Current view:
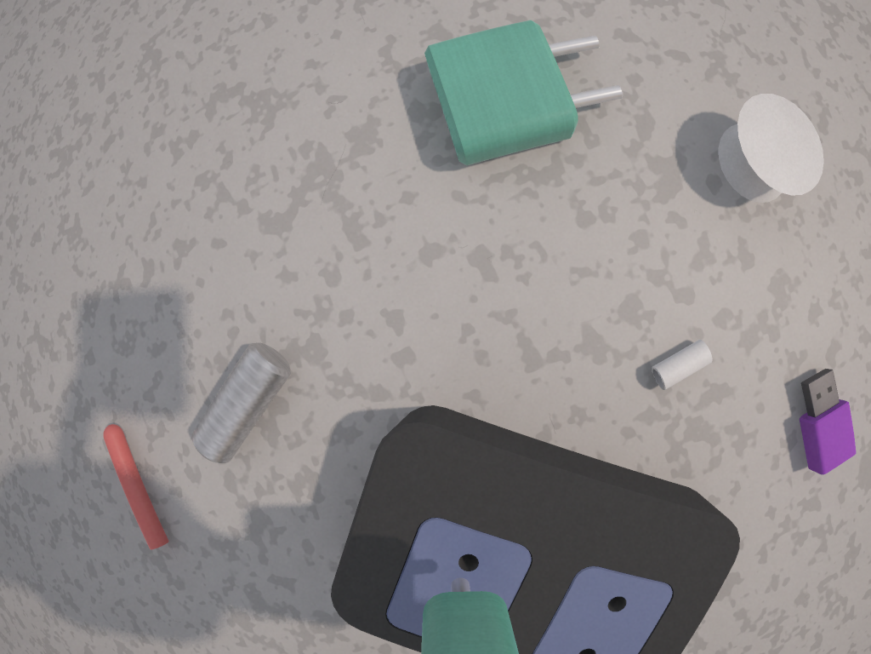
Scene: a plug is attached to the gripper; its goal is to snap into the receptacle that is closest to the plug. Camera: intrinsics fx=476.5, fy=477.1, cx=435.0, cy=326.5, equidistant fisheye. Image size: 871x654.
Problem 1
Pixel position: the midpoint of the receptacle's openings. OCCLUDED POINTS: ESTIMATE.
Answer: (456, 591)

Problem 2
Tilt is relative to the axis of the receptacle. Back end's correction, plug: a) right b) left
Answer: b

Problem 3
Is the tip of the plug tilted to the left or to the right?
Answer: The tip is tilted to the left.

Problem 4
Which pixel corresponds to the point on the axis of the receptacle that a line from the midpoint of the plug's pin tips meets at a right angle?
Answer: (452, 613)

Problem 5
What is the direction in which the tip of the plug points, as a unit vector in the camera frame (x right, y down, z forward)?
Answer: [0.00, 0.00, 1.00]

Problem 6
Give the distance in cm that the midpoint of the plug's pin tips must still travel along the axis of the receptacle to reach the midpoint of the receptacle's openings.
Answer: 1.08 cm

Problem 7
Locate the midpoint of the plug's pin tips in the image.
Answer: (459, 615)

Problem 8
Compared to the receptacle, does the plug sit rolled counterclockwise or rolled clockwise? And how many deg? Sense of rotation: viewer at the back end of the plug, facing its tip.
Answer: Counterclockwise, 19°

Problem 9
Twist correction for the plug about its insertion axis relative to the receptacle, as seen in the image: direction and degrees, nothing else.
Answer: clockwise 19°

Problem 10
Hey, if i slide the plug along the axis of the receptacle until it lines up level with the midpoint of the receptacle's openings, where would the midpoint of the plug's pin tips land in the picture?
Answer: (462, 593)
